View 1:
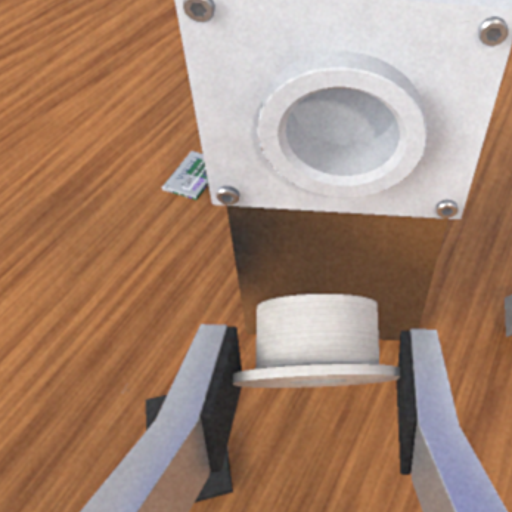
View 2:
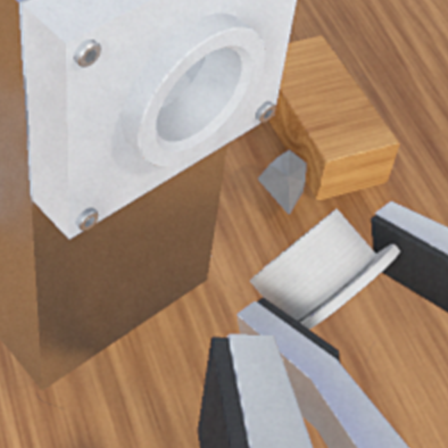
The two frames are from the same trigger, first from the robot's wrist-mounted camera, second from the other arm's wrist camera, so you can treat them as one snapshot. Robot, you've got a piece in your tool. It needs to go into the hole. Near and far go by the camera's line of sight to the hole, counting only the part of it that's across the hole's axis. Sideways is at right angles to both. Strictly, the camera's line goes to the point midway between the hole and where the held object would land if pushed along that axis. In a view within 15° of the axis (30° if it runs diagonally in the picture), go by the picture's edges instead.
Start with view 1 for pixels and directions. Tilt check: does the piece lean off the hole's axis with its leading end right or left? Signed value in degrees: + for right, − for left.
-5

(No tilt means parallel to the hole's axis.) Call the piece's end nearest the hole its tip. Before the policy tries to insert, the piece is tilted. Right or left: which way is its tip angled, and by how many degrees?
Left, 5 degrees

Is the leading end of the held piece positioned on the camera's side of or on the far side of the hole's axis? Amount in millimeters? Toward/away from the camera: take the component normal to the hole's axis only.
Far side, 18 mm

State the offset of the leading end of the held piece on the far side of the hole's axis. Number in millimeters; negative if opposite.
18

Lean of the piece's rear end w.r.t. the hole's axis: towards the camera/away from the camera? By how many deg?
Away, 22°

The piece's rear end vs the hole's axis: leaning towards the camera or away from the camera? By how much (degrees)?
Away, 22°
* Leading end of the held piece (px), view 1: [317, 306]
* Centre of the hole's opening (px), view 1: [342, 140]
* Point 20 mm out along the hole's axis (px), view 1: [339, 195]
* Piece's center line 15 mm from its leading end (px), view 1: [318, 370]
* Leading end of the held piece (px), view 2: [292, 245]
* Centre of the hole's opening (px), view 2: [204, 99]
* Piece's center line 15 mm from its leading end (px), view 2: [332, 291]
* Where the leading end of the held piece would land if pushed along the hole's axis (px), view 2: [189, 151]
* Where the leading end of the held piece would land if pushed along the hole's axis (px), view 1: [327, 187]

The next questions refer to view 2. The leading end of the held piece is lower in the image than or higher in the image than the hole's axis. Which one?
Lower

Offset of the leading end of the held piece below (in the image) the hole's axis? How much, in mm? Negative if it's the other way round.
13
